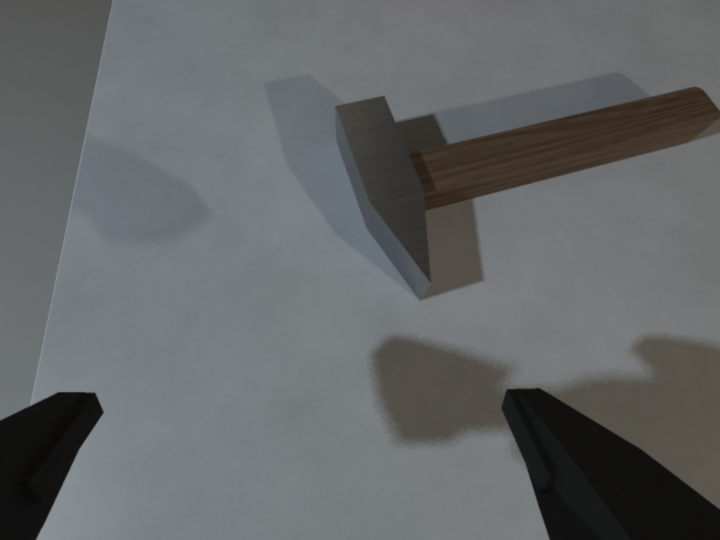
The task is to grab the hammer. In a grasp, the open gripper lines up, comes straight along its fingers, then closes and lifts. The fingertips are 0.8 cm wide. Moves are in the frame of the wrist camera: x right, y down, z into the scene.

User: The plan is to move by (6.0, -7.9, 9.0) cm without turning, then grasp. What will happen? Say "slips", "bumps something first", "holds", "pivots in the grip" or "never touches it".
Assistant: holds

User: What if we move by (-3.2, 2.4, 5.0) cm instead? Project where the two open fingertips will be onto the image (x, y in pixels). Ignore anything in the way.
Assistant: (104, 419) and (379, 416)

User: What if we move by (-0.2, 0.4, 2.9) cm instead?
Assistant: (152, 385) and (467, 382)

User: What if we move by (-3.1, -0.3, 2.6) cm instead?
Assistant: (60, 366) and (386, 365)

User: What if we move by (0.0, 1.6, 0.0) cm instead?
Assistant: (100, 459) and (503, 453)
